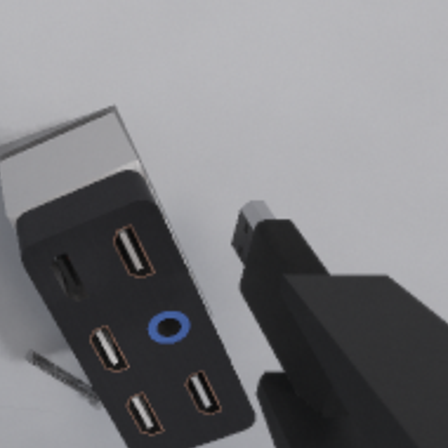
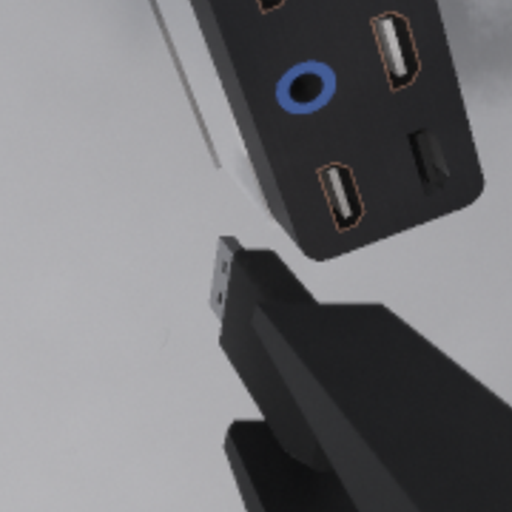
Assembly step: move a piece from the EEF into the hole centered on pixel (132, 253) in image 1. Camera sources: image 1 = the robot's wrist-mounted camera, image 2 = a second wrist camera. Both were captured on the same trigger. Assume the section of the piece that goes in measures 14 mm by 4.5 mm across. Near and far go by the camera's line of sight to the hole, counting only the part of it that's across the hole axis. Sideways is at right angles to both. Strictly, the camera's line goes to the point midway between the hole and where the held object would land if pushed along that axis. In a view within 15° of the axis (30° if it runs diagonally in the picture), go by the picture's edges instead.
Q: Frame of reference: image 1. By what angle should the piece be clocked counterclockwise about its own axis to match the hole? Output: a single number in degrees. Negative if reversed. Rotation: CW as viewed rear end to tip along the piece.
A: 27
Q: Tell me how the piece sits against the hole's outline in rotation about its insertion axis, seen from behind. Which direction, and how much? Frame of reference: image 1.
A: Clockwise, 27 degrees
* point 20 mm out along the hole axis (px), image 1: (156, 315)
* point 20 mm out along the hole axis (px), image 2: (409, 263)
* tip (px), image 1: (245, 225)
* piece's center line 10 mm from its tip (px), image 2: (248, 301)
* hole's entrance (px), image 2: (342, 195)
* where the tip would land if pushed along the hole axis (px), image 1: (234, 209)
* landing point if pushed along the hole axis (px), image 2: (212, 250)
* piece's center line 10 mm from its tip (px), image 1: (266, 258)
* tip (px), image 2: (226, 270)
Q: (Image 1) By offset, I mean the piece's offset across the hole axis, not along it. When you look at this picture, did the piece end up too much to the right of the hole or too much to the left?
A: right
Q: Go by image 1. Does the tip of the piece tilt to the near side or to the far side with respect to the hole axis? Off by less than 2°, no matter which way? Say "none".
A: near side
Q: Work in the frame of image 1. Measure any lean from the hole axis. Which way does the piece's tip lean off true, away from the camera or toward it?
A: Toward
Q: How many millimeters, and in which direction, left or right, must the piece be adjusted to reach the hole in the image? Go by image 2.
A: 24.0 mm, right
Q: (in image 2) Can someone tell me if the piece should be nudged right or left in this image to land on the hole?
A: It should be nudged right.
